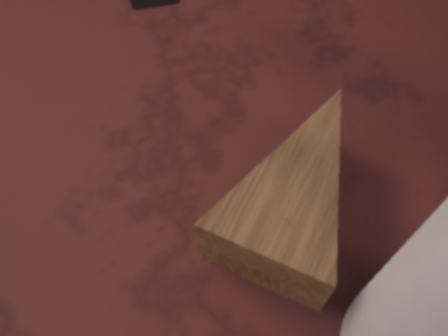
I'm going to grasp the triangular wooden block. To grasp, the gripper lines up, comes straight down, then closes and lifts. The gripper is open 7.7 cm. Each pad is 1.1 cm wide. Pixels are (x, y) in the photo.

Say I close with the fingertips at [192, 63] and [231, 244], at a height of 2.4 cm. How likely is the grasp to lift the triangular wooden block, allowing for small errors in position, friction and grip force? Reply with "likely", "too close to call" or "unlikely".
unlikely
